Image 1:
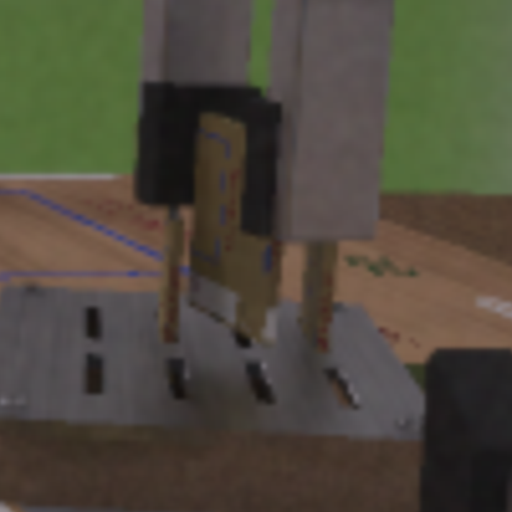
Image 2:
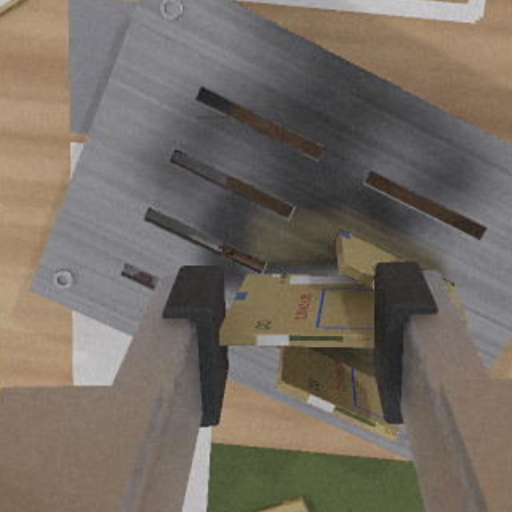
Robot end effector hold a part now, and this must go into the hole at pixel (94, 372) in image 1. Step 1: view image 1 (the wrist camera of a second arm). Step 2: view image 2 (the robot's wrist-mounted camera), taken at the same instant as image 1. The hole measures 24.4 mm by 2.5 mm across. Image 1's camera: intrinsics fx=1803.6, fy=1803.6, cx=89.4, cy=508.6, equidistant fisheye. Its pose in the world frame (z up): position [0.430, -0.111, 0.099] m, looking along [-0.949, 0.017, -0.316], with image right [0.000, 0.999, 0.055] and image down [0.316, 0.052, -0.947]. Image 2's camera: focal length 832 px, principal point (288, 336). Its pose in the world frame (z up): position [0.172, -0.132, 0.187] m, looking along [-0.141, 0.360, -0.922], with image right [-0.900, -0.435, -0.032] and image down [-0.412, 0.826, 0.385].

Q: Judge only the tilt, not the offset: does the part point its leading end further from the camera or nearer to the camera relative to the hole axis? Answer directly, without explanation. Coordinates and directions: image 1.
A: further
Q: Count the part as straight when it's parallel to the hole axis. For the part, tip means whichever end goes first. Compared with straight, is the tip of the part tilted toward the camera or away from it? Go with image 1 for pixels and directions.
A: The tip is tilted 4.0° away from the camera.
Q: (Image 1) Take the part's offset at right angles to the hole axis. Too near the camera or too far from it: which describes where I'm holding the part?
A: Too far from it.
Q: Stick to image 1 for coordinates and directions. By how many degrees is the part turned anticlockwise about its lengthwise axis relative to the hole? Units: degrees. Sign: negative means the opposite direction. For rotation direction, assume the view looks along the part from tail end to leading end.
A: 27.0
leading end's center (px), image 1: (229, 324)
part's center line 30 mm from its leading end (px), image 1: (243, 138)
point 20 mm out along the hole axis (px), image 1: (101, 239)
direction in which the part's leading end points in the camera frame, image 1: [-0.05, 0.92, 0.38]
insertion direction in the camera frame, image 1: [-0.05, 0.95, 0.32]
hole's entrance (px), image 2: (260, 123)
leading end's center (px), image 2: (310, 279)
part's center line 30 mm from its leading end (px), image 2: (296, 336)
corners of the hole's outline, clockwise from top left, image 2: (200, 86), (323, 147), (317, 160), (195, 99)
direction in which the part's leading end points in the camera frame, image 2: [0.09, -0.35, 0.93]
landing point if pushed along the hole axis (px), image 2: (310, 273)
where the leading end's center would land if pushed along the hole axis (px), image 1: (227, 348)
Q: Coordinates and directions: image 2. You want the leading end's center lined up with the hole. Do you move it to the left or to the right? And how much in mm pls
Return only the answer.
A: left, 9.4 mm
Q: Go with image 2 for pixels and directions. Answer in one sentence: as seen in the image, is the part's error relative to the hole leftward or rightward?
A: Its error is rightward.
